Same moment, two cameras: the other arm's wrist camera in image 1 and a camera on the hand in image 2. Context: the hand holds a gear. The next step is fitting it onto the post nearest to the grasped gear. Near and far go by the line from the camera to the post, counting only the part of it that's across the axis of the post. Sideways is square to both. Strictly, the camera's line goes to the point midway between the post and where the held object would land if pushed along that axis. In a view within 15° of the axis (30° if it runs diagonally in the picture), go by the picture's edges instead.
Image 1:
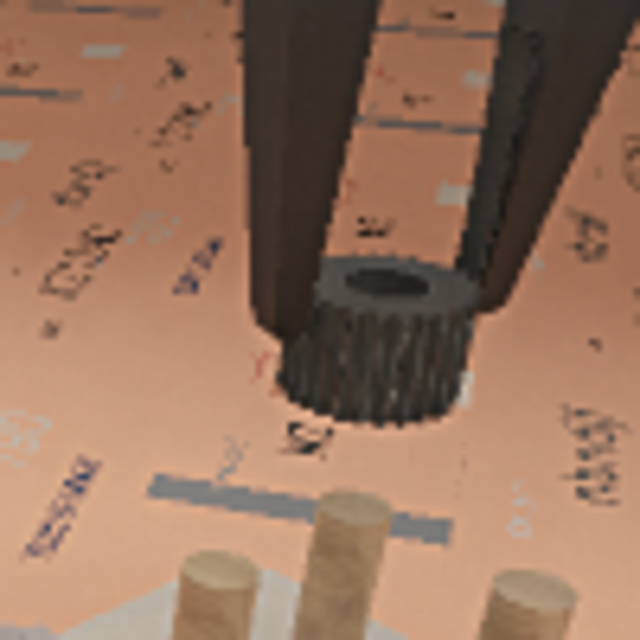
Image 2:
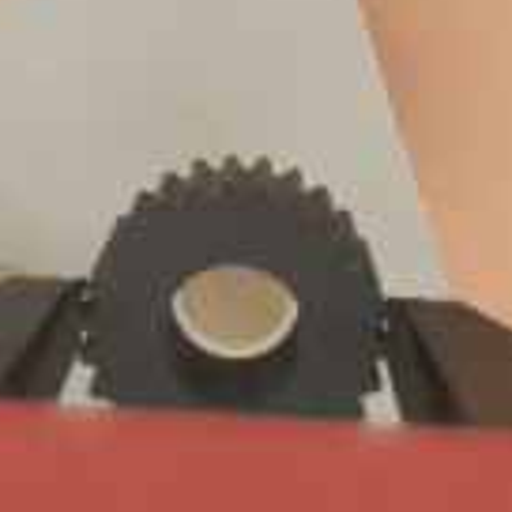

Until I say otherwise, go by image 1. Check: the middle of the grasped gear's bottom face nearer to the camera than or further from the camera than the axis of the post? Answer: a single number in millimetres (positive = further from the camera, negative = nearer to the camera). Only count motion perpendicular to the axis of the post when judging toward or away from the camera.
3.1

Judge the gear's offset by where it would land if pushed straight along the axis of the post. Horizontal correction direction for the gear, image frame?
right

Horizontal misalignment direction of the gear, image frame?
left
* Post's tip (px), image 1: (355, 507)
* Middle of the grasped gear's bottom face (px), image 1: (364, 390)
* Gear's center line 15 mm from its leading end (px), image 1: (383, 299)
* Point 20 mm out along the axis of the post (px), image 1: (379, 394)
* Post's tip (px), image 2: (236, 291)
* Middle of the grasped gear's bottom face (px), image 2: (235, 293)
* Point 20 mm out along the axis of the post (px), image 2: (233, 335)
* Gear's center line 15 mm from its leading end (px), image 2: (233, 330)
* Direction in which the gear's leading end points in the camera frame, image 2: [0.05, -0.02, 1.00]
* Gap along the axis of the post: 19.0 mm
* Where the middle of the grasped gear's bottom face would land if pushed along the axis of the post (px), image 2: (238, 256)
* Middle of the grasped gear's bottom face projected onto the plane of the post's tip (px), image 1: (342, 496)
